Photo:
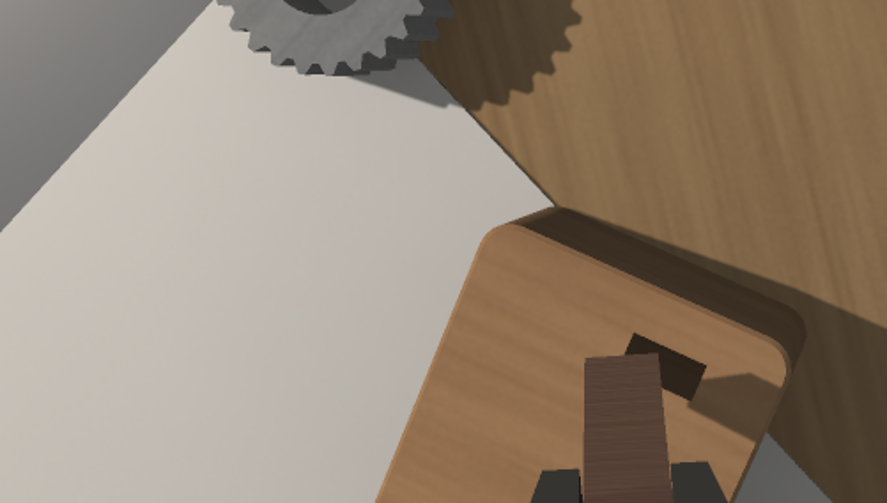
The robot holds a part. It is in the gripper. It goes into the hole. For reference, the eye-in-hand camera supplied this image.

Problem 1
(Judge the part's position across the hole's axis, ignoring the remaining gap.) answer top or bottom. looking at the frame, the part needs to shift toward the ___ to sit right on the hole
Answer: bottom
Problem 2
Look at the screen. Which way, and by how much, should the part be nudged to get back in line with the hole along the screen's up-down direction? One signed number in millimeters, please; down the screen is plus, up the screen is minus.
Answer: +0.9 mm
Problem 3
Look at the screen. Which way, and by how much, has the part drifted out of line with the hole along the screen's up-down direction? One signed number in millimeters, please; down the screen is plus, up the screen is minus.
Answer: -0.9 mm
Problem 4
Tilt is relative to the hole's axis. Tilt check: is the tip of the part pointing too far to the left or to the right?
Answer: left
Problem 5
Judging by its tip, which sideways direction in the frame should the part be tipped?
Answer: Right
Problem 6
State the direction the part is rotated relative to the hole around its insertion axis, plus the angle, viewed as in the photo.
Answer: counterclockwise, 25.9°
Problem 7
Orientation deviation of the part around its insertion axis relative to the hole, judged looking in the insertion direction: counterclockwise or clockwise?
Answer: counterclockwise
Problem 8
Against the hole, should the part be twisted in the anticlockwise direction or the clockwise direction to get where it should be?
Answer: clockwise
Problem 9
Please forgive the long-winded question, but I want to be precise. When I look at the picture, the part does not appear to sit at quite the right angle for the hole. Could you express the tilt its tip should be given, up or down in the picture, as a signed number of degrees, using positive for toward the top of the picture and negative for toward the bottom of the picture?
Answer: -12.0°
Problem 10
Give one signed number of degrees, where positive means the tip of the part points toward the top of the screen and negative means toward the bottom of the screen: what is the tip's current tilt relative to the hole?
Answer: 12.0
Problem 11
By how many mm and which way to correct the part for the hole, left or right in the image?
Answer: 3.0 mm right
